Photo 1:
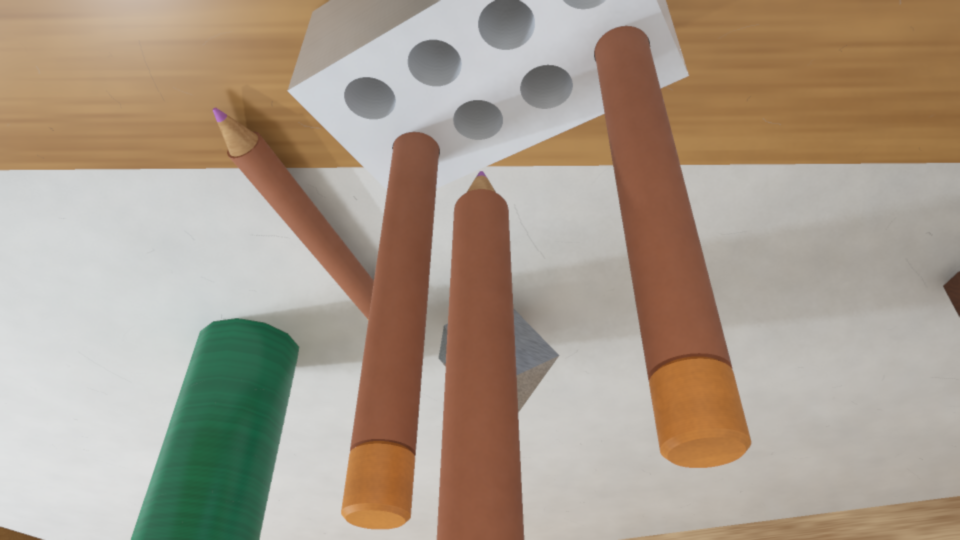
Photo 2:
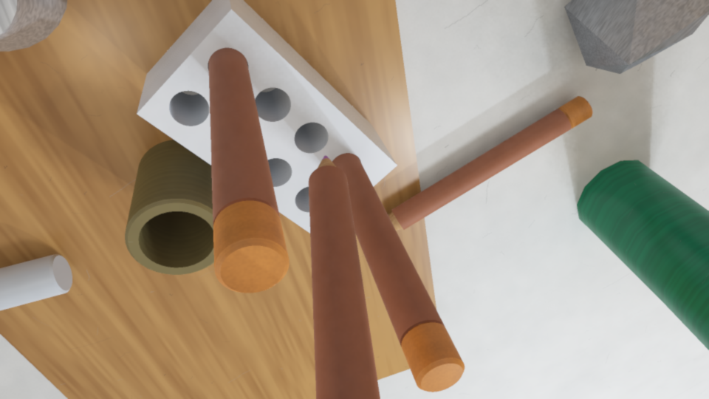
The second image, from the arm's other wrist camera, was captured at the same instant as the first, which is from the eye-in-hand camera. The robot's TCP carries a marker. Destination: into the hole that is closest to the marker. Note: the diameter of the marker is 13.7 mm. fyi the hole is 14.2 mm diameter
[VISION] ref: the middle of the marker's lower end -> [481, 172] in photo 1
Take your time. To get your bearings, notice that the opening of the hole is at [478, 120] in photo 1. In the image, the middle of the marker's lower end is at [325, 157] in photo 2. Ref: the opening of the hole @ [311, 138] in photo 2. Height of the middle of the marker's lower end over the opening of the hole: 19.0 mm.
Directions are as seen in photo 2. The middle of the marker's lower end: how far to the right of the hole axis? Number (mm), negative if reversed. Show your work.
Leading end at [325, 157], hole at [311, 138]
Gap along the axis ≈ 19.0 mm
Pushed straight in, it lands at [316, 134]
Its miss has a component of 5.9 px to the right
Scale that way ≈ 2.44 px/mm
Offset = 5.9 / 2.44 = 2.4 mm
=> 2.4
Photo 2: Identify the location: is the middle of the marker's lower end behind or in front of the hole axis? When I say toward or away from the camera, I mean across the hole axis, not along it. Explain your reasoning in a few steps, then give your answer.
Photo 2: leading end at [325, 157], hole at [311, 138]
Photo 1: leading end at [481, 172], hole at [478, 120]
Let g be the gap along the axis, d the offset away from photo 2's camera, and s the offset to the right in photo 2
s ≈ 2.4 mm
In photo 2 it looks 8.5 mm out along the axis: 0.49 g + 0.87 d - 0.01 s = 8.5
In photo 1 it looks 13.7 mm out along the axis: 0.63 g + 0.1 d + 0.77 s = 13.7
Solving: g = 19.0 mm, d = -0.9 mm
=> in front
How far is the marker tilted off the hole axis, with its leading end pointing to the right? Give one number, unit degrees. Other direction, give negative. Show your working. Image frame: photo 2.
Leading end at [325, 157]
50 mm back along its center line: [333, 244]
If it were straight, that would be at [359, 239]
The difference has a component of 25.4 px to the left
At about 3.37 px/mm, that's 25.4 / 3.37 = 7.5 mm
Its back end leans asin(7.5 / 50) = 9° that way, so its leading end points to the right
=> 9
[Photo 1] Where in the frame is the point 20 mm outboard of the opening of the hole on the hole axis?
[477, 168]
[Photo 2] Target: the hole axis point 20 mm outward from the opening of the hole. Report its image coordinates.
[320, 162]
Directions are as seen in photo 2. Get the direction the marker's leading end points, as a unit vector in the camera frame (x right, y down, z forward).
[-0.10, -0.59, 0.80]
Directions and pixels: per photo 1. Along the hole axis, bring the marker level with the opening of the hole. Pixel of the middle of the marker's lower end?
[482, 127]
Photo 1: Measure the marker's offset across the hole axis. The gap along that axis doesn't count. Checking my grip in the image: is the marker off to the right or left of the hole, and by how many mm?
Right, 1.2 mm
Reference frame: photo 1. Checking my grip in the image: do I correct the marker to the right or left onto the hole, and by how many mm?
Left, 1.2 mm
